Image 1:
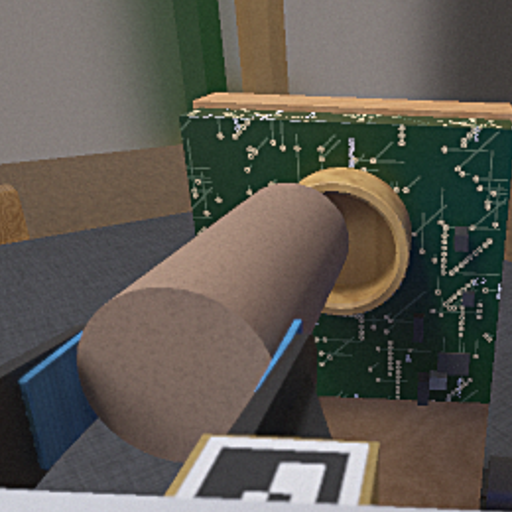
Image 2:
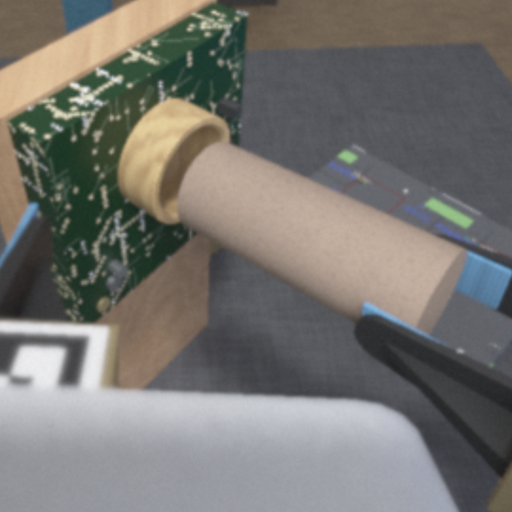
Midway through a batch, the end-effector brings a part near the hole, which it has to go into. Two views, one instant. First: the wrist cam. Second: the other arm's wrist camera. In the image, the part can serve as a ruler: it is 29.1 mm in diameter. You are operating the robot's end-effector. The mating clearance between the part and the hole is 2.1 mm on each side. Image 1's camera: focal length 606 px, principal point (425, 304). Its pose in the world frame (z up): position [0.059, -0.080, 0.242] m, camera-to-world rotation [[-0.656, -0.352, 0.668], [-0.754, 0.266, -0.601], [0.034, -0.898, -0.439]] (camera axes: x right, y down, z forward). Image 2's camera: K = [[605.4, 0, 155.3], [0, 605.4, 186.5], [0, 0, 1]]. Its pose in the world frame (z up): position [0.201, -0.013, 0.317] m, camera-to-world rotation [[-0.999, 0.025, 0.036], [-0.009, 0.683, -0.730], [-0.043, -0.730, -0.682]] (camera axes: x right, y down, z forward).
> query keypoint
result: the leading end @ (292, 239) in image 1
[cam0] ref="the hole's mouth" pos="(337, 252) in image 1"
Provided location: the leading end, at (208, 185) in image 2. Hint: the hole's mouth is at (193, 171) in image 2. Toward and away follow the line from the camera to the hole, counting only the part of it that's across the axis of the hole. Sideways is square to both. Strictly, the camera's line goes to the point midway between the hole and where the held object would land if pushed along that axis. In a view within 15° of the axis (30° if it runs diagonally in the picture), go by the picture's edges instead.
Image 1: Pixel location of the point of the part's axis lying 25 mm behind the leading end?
(266, 271)
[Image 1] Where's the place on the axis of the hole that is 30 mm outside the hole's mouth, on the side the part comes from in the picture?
(317, 298)
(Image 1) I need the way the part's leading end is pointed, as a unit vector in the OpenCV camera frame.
[0.03, -0.38, 0.92]
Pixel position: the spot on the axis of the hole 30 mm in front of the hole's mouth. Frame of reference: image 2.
(266, 212)
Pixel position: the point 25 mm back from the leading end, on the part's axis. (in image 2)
(274, 219)
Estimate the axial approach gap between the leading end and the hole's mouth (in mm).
13.5
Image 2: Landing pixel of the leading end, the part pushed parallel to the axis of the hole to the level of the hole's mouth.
(175, 166)
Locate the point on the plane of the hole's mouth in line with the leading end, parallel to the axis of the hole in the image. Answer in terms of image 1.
(303, 222)
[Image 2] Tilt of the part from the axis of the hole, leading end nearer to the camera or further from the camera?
Further
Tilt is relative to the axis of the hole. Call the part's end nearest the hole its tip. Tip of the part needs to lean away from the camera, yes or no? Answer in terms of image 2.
No
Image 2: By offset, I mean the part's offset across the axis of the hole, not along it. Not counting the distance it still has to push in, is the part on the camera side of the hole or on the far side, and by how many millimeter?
On the camera side, 12.4 mm.
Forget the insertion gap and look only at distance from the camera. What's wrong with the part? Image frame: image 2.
Too close to the camera.
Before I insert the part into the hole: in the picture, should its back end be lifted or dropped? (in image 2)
Dropped
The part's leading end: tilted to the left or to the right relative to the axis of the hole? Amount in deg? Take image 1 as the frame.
2° right
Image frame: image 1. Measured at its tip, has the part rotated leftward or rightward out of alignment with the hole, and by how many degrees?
Rightward, 2°
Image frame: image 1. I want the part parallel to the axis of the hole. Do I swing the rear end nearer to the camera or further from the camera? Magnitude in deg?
3° further
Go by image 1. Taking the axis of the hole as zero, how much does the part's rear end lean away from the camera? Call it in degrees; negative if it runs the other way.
-3
